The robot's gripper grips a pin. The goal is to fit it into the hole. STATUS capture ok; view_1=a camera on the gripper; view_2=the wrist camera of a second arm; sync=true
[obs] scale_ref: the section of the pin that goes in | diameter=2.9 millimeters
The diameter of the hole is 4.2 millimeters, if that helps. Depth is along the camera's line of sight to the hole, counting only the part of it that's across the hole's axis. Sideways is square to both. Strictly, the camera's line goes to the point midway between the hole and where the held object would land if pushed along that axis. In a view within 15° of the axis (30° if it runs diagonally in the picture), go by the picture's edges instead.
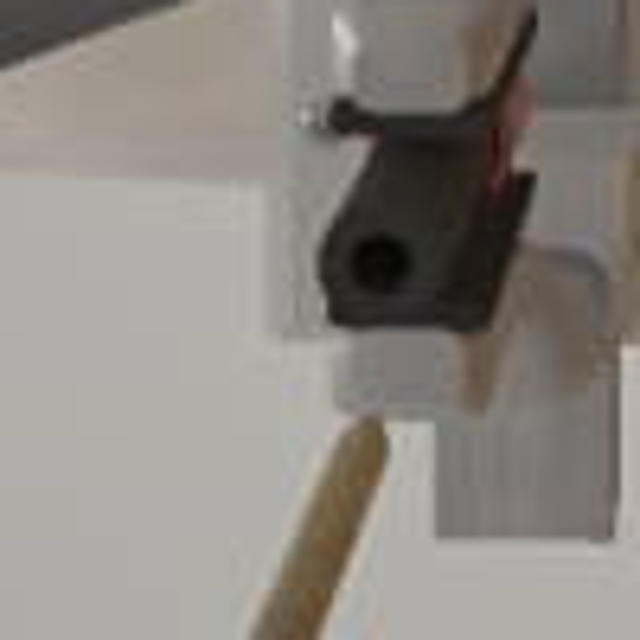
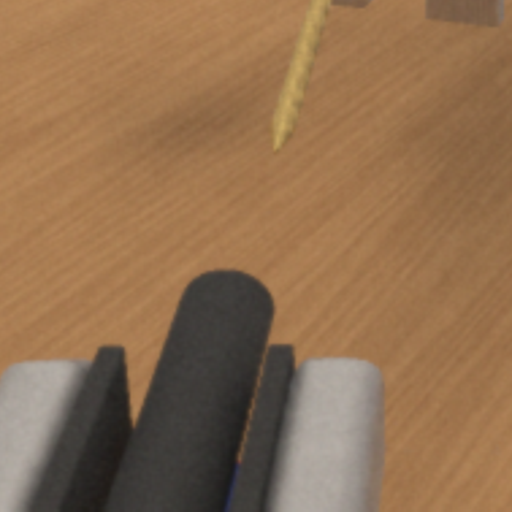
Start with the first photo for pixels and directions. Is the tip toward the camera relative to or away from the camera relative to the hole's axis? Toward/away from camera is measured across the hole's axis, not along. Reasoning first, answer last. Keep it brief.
The first photo: tip at x=376, y=417, hole at x=379, y=265
The second photo: tip at x=275, y=152, hole at x=227, y=308
Let g be the gap along the axis, d the offset away from the first photo's camera, and s the offset to the right in the first photo
s ≈ 3.5 mm
In the first photo it looks 7.1 mm out along the axis: 0.34 g + 0.94 d - 0.03 s = 7.1
In the second photo it looks 16.3 mm out along the axis: 0.68 g + 0.47 d - 0.56 s = 16.3
Solving: g = 28.7 mm, d = -2.7 mm
Final answer: Toward
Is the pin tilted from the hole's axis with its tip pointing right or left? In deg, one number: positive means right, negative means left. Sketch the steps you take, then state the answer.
Tip at x=376, y=417
20 mm back along its center line: x=308, y=579
If it were straight, that would be at x=308, y=579
The difference has a component of 0.0 px left
At about 21.5 px/mm, that's 0.0 / 21.5 = 0.0 mm
Its rear end leans asin(0.0 / 20) = 0° that way
Final answer: 0
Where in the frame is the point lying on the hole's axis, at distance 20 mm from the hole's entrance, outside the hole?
x=324, y=378
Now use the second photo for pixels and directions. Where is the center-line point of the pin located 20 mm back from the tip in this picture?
x=303, y=58
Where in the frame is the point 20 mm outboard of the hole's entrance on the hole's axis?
x=269, y=167
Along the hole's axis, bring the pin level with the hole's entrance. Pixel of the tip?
x=216, y=348
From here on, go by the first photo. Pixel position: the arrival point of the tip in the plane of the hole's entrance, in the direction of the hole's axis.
x=447, y=247
